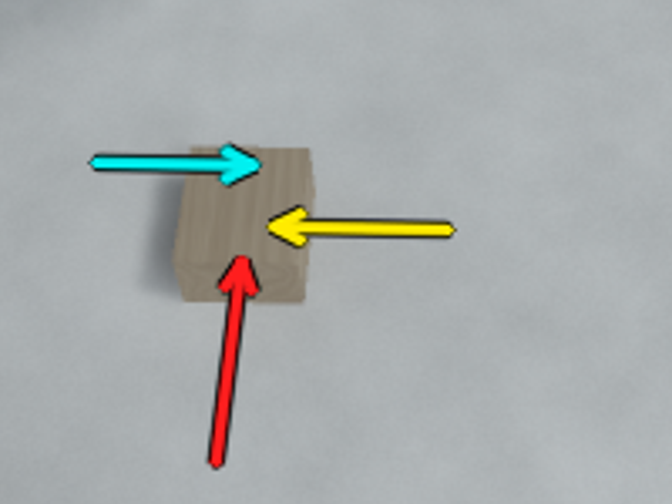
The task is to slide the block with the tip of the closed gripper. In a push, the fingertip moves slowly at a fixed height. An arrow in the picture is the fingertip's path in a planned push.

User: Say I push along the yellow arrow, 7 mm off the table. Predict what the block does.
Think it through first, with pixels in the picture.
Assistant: The push goes from (448, 230) to (274, 226).
In the picture, it goes mostly left.
The center of mass is at (247, 224).
The push's line passes through the center of mass.
Pushing left, through the center of mass, slides it with almost no turn.
Answer: It slides along with almost no turn.
